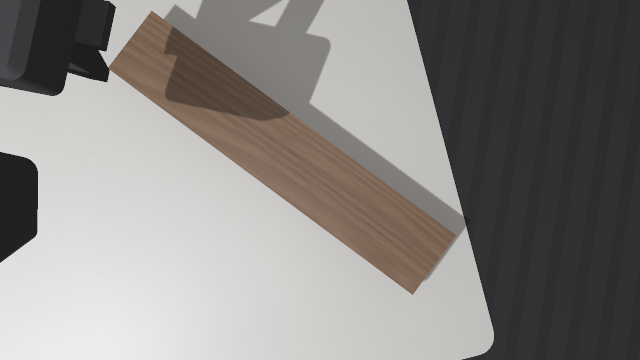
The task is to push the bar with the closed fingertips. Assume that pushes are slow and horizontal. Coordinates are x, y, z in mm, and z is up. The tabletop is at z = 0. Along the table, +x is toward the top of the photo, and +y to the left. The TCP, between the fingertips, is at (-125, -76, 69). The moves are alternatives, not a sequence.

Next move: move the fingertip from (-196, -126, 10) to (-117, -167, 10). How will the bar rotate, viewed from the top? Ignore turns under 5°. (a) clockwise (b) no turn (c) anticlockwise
a

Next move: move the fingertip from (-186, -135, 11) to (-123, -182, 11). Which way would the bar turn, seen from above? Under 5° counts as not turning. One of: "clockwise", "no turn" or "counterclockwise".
clockwise

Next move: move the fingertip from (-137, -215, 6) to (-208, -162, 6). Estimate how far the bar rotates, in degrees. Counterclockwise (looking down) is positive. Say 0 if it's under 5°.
-32

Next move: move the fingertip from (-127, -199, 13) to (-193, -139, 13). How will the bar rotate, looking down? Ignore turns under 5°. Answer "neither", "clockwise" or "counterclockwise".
clockwise

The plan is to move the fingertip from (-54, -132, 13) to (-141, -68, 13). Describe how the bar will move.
It slides, and turns counterclockwise by about 25° (seen from above).

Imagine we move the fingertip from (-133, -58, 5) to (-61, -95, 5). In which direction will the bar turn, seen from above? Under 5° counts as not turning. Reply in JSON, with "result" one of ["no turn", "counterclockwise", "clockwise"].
{"result": "clockwise"}

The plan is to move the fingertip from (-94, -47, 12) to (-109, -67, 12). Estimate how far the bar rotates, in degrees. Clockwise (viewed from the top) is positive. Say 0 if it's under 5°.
0

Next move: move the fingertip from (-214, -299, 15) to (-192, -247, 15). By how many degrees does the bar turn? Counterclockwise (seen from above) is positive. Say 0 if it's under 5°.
0

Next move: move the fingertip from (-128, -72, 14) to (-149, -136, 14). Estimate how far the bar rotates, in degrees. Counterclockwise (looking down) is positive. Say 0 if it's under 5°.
-9
